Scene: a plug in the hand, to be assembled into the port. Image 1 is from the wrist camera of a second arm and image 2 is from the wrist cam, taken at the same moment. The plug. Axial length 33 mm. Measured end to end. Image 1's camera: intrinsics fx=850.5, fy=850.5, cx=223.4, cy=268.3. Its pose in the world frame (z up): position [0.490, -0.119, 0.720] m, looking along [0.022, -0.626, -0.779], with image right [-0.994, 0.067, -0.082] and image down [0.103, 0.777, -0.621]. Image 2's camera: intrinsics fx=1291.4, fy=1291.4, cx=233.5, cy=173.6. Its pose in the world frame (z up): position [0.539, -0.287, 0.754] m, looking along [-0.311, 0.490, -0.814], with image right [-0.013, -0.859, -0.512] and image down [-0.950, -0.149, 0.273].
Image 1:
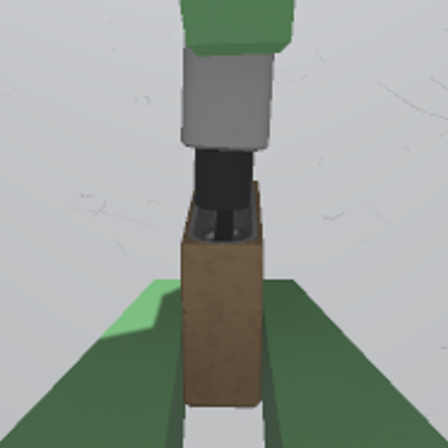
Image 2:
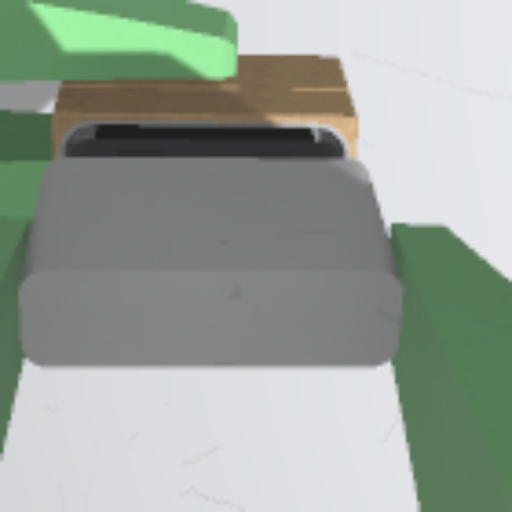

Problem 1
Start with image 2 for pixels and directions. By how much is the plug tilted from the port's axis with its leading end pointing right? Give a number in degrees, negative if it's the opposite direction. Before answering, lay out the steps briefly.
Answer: Leading end at (205, 168)
30 mm back along its center line: (211, 302)
If it were straight, that would be at (206, 291)
The difference has a component of 4.9 px right
At about 10.07 px/mm, that's 4.9 / 10.07 = 0.5 mm
Its tail end leans asin(0.5 / 30) = 1° that way, so its leading end points left
Final answer: -1

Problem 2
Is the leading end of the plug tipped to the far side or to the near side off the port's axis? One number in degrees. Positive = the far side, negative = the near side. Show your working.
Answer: Leading end at (205, 168)
30 mm back along its center line: (211, 302)
If it were straight, that would be at (206, 291)
The difference has a component of 11.9 px to the far side
At about 8.79 px/mm, that's 11.9 / 8.79 = 1.4 mm
Its tail end leans asin(1.4 / 30) = 3° that way, so its leading end points to the near side
Final answer: -3

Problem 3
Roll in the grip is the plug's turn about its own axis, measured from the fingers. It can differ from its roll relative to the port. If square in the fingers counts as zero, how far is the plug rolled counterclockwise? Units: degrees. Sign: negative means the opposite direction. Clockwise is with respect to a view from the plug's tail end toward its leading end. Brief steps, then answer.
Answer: Across its leading end, its midline runs from (62, 167) to (345, 169)
Square in the fingers, that would run from (62, 167) to (345, 168)
So it's rolled about 0°
Final answer: 0

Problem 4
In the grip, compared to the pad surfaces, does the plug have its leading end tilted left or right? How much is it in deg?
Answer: 2 deg left
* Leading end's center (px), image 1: (224, 182)
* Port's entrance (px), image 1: (224, 207)
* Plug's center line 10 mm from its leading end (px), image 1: (227, 115)
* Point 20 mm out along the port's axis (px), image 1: (225, 71)
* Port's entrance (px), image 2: (204, 156)
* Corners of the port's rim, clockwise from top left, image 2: (63, 124), (346, 127), (342, 187), (65, 184)
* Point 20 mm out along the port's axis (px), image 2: (205, 229)
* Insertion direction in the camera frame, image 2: [-0.02, -0.41, 0.91]
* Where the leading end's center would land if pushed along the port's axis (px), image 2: (204, 155)
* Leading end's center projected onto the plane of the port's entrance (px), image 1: (224, 207)
